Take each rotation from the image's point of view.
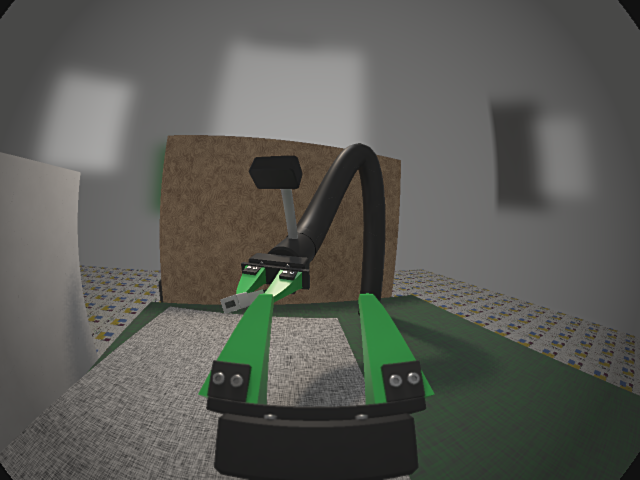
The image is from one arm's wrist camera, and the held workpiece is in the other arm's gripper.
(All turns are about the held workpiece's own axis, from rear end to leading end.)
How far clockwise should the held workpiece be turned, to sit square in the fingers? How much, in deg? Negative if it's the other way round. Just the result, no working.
+25.9
